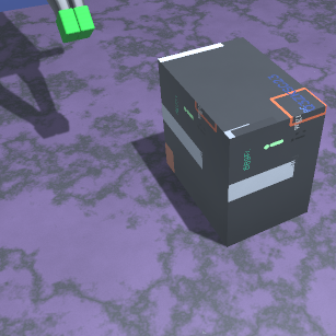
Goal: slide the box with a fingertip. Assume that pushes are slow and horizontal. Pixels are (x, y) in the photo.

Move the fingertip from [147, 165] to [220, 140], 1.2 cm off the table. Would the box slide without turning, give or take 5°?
No

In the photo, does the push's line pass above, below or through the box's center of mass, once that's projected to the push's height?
Above it

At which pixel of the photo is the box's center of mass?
[235, 138]

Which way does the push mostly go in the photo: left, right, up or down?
right
